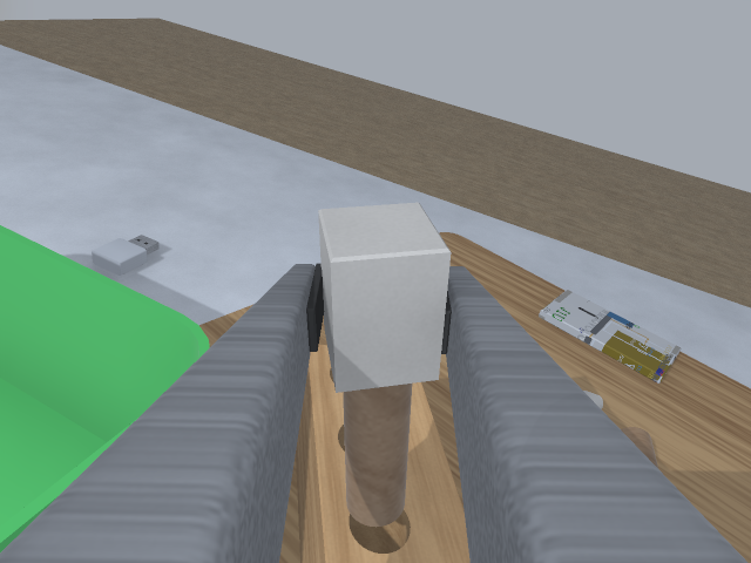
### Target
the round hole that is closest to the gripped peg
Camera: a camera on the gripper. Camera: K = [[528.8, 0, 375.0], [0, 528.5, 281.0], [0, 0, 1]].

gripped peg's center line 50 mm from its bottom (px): (378, 341)
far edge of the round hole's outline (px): (387, 497)
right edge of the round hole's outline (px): (409, 534)

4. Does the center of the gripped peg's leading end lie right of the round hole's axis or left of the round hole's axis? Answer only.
left

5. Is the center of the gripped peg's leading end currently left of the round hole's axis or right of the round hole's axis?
left
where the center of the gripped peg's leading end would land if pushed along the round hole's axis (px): (372, 516)
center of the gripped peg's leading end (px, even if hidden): (375, 505)
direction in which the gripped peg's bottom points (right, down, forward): [-0.01, 0.85, 0.53]
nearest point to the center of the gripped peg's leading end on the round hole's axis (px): (383, 512)

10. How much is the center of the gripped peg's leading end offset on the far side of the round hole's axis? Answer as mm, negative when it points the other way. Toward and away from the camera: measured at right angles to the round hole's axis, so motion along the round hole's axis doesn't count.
1.2

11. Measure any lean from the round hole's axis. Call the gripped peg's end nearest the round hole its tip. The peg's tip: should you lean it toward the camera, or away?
toward

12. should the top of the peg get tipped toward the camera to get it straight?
no

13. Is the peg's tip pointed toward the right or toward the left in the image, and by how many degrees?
Toward the right, 9°

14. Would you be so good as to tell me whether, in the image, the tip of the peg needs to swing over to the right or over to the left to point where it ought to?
It needs to swing 9° over to the left.
